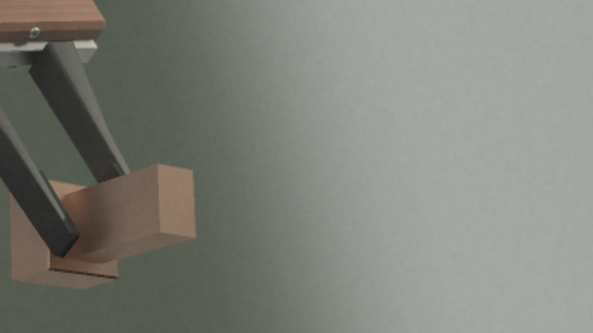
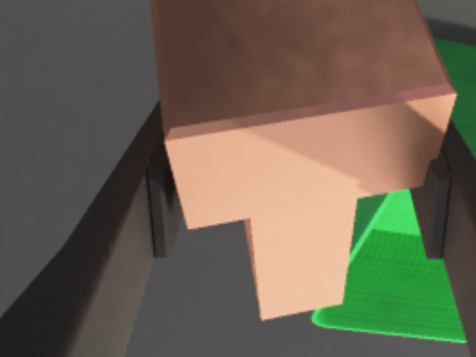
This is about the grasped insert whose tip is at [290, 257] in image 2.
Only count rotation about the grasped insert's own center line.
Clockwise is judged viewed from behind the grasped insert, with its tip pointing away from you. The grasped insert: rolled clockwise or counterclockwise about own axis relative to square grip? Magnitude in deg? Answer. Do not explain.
counterclockwise, 12 degrees

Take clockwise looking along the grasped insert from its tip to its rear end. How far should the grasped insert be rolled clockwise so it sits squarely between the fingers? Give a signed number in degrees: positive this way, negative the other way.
-12

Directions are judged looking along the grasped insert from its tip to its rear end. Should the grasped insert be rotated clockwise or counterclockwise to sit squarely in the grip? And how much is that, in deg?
counterclockwise, 12 degrees

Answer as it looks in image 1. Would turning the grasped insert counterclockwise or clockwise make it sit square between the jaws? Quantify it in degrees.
counterclockwise, 12 degrees
